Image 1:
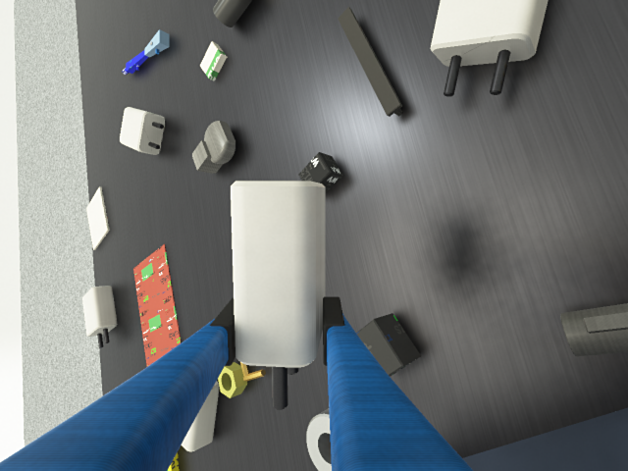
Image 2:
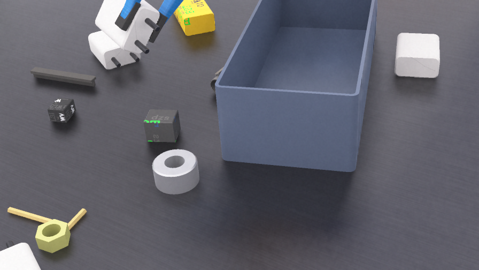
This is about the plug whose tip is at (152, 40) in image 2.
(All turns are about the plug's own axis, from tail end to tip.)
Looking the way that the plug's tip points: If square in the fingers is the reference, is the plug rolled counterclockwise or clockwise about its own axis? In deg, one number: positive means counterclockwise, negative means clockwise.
-6
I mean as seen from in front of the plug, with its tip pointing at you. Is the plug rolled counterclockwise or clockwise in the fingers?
counterclockwise
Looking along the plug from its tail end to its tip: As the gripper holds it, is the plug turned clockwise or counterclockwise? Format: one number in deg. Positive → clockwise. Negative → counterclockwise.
6
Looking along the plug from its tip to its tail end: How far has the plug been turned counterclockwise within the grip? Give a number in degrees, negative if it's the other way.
6
